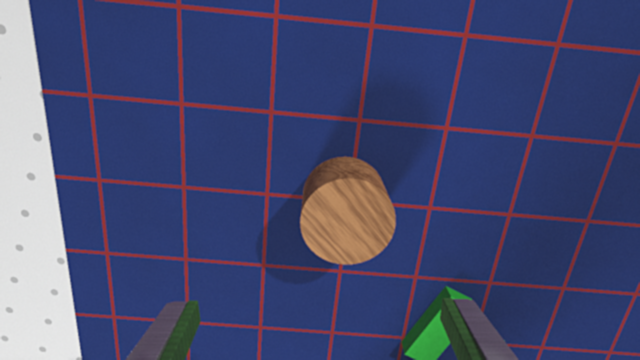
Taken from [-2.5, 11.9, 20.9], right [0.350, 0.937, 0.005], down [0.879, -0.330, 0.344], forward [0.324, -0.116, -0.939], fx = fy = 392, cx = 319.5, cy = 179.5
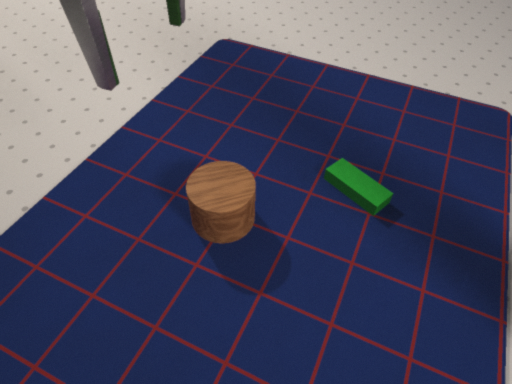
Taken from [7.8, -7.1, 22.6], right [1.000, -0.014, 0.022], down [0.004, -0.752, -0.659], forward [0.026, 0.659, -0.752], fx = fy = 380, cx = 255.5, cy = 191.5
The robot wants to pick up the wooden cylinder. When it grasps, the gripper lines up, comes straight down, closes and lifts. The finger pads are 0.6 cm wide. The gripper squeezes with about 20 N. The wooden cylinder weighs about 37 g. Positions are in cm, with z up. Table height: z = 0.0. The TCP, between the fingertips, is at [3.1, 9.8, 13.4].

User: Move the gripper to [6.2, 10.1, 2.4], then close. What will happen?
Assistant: It's held firmly, and lifts cleanly.

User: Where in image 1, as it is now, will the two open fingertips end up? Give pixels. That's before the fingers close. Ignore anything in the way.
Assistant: [290, 215] and [398, 214]
